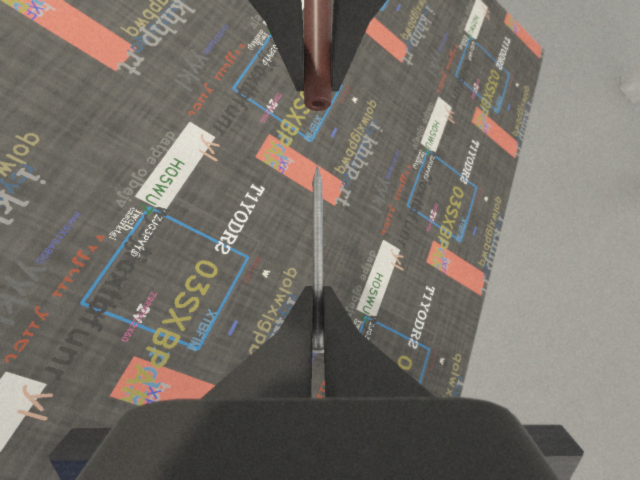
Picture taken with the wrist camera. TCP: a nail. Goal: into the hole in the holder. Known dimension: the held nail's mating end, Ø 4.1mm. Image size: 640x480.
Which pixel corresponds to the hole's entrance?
(317, 104)

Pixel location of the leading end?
(317, 166)

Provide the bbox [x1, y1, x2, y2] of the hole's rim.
[311, 101, 324, 108]

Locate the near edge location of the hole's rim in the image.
(317, 101)

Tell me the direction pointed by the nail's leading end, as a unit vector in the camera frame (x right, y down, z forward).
[0.00, -1.00, 0.00]

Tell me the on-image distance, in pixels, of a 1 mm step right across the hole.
2.6

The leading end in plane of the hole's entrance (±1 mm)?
No

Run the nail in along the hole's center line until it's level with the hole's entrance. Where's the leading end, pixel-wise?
(317, 105)

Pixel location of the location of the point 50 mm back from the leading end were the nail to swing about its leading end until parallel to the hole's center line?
(317, 294)

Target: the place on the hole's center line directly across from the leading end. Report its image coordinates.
(317, 166)

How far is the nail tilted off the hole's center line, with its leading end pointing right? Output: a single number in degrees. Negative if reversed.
-0.1
